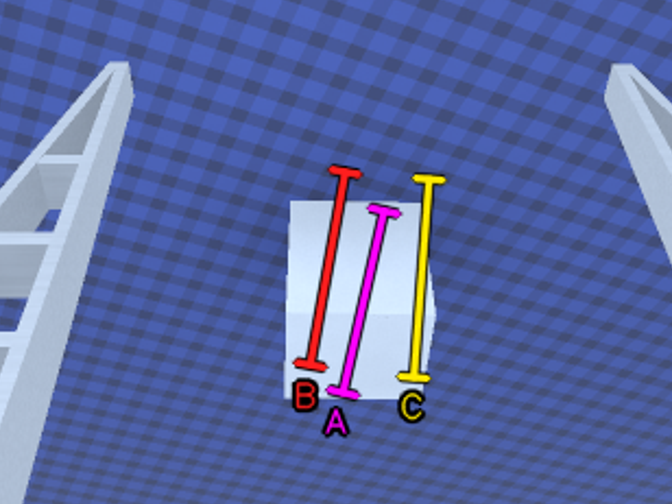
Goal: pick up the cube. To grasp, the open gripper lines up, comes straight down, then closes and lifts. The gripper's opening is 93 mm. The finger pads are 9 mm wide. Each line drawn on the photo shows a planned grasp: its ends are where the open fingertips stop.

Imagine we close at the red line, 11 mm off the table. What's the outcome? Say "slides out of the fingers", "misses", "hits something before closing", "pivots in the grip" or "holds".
holds
